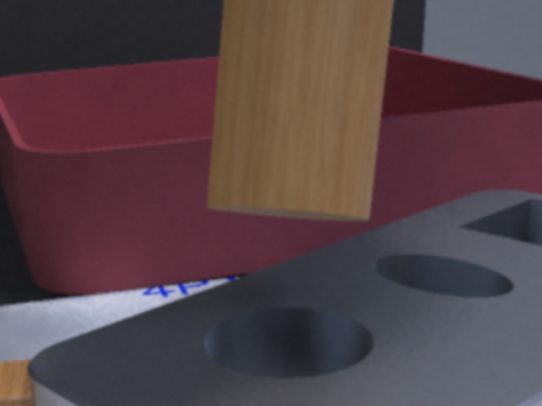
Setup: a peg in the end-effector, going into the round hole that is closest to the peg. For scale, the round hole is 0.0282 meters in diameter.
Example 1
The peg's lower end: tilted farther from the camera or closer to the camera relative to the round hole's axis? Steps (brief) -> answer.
If it were straight, the peg would be seen about 74° from end-on
It's seen about 93° from end-on
Its rear end leans 93 - 74 = 19° farther from the camera, so its lower end points closer to the camera
Answer: closer

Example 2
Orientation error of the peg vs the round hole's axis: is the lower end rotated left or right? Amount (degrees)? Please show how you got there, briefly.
Lower end at (287, 213)
30 mm back along its center line: (305, 30)
If it were straight, that would be at (286, 26)
The difference has a component of 18.8 px right
At about 6.25 px/mm, that's 18.8 / 6.25 = 3.0 mm
Its rear end leans asin(3.0 / 30) = 6° that way, so its lower end points left
Answer: left, 6 deg

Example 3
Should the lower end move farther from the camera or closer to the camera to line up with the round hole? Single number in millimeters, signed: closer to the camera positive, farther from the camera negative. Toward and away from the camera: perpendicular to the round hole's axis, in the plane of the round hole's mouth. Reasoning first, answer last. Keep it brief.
Lower end at (287, 213), round hole at (288, 340)
Gap along the axis ≈ 17.8 mm
Pushed straight in, it lands at (287, 309)
Its miss has a component of 30.2 px farther from the camera
Scale that way ≈ 2.28 px/mm
Offset = 30.2 / 2.28 = 13.2 mm
Answer: +13.2

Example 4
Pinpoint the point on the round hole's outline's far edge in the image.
(288, 308)

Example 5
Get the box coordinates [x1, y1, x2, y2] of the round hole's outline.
[204, 308, 373, 377]

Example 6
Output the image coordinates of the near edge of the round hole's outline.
(288, 377)

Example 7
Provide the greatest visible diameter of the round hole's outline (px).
170 px

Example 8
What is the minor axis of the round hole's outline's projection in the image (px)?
69 px

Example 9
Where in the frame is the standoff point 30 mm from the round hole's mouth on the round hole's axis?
(287, 160)
